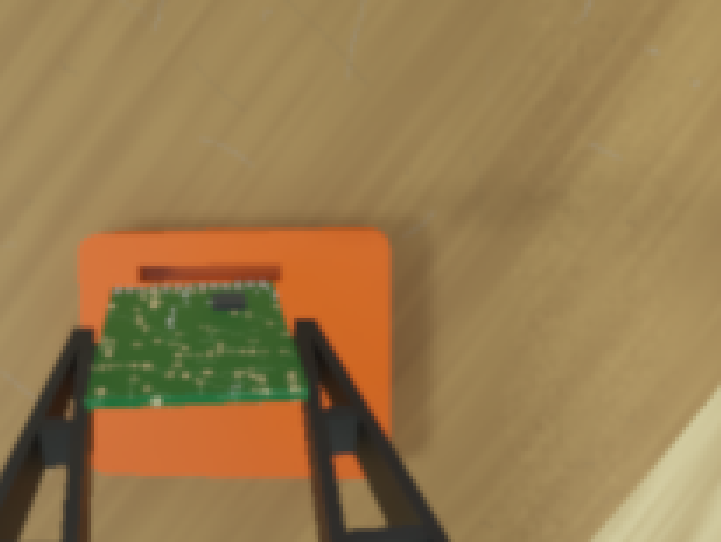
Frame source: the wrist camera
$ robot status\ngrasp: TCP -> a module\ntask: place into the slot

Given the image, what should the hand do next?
Tilt the module's rear end 10 deg to the left and 8 deg toward the top of the picture, pivoting on its tip. Move the module 2.3 mm to the left and 0.9 mm toward the bottom of the picture. Then push it straight in.

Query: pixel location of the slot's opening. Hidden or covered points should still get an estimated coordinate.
(208, 273)

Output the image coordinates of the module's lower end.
(192, 288)

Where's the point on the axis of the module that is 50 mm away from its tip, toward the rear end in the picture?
(197, 395)

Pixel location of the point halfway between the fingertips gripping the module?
(194, 335)

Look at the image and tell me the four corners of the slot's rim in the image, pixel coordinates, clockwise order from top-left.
(137, 265), (281, 264), (282, 281), (137, 282)

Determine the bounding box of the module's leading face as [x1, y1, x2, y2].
[112, 280, 273, 296]

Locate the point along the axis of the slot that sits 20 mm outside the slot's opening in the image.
(191, 285)

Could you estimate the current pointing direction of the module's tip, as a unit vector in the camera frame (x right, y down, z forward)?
[-0.02, -0.27, 0.96]

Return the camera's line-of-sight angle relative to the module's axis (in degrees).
15 deg

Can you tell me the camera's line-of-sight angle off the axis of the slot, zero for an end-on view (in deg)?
11 deg

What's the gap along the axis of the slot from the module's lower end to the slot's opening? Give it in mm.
Unclear from nearly end-on: about 22 to 44 mm. A side view would settle it.

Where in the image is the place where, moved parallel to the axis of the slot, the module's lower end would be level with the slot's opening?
(220, 269)
